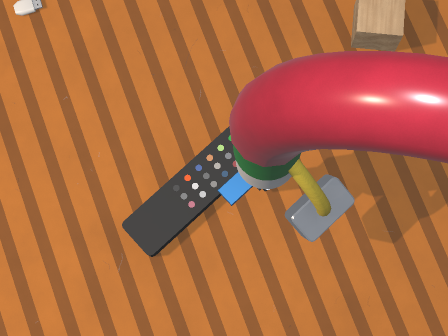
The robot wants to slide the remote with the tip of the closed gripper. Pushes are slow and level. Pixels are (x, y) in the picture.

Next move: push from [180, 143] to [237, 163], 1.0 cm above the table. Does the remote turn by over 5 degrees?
Yes
